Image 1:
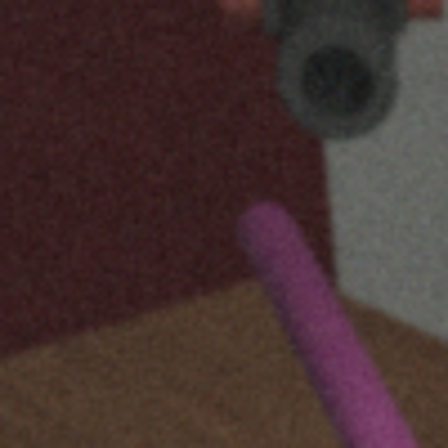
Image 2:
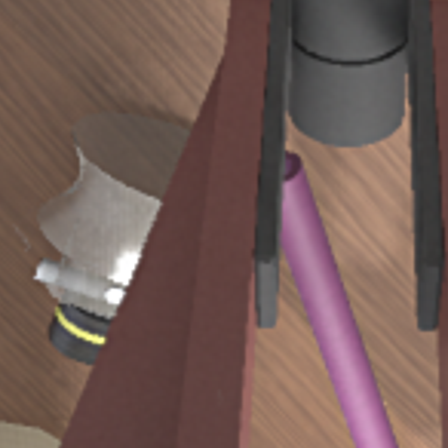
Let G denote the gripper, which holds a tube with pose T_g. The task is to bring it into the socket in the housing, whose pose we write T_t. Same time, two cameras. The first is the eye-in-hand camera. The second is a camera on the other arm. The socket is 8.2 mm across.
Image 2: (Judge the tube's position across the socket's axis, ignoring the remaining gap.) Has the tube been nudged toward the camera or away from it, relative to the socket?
Away from it

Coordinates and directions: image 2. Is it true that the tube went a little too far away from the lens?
Yes

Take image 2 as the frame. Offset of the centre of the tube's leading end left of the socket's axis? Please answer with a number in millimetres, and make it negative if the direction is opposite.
8.4

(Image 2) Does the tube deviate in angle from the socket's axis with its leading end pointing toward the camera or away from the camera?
toward

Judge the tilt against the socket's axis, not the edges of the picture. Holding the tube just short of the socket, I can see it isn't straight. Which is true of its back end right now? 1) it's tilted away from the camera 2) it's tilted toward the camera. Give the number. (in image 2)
1
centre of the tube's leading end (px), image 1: (265, 230)
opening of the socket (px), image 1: (337, 82)
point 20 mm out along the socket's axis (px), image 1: (335, 144)
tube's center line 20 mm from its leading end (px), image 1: (308, 311)
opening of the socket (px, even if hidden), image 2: (346, 112)
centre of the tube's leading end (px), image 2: (278, 167)
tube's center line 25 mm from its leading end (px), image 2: (323, 294)
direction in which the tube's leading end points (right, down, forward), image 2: [-0.23, -0.78, -0.59]
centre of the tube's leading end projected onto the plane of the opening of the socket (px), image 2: (278, 60)
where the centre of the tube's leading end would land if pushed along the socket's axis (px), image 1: (271, 172)
